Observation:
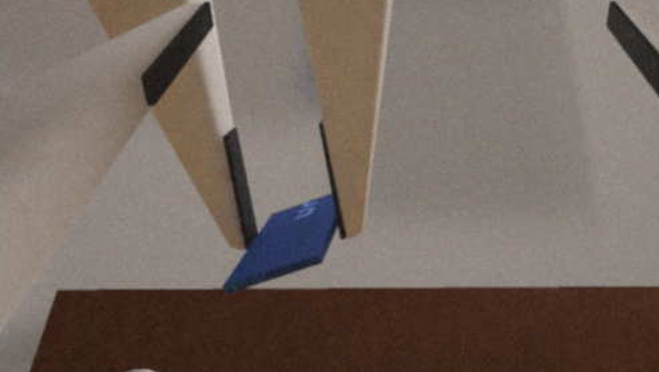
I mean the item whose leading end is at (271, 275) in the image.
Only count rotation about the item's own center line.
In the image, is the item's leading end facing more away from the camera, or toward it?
Toward

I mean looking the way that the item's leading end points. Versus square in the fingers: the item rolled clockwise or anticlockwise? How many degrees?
12 degrees clockwise

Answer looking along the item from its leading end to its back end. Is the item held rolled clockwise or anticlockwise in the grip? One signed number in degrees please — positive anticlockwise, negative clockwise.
12

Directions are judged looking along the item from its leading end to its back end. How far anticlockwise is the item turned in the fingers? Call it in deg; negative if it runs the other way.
12

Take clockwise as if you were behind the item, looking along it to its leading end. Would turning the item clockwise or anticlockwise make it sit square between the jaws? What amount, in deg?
12 degrees anticlockwise
